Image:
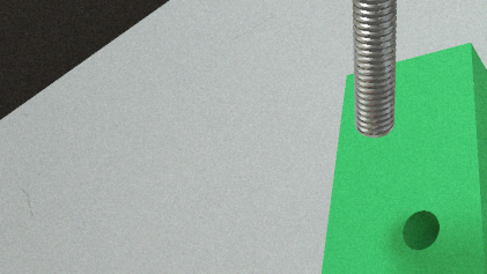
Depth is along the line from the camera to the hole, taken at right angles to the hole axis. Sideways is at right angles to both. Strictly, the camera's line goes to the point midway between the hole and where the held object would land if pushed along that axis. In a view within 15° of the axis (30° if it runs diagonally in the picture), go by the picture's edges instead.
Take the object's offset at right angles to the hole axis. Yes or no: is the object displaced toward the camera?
No

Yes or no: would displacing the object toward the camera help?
Yes

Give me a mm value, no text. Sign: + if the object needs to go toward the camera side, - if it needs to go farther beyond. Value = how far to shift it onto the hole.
11.9

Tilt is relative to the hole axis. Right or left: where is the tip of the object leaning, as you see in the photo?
left

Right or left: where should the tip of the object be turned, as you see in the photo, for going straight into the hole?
right
